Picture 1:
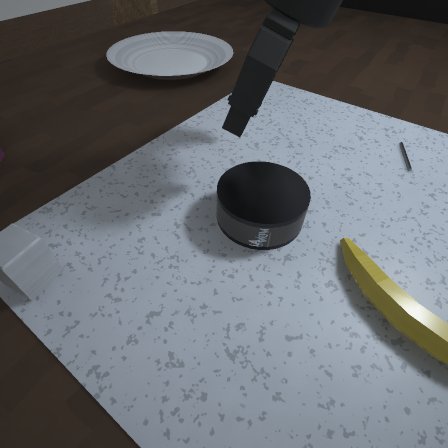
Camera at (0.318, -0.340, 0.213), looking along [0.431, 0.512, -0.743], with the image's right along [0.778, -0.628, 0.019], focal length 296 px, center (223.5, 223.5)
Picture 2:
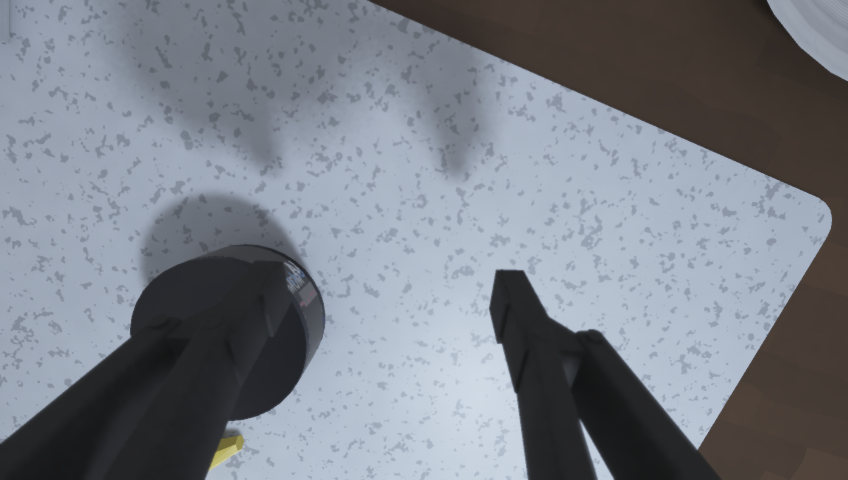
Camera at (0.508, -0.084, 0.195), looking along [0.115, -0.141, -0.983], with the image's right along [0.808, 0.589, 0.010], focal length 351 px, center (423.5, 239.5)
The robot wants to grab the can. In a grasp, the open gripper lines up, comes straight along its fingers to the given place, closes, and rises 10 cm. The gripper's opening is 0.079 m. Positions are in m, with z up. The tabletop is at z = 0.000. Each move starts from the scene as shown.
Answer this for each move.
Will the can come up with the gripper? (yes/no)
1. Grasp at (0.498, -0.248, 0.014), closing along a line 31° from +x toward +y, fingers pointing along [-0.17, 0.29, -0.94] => no
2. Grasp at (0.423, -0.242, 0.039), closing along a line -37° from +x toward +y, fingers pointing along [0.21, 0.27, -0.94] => no
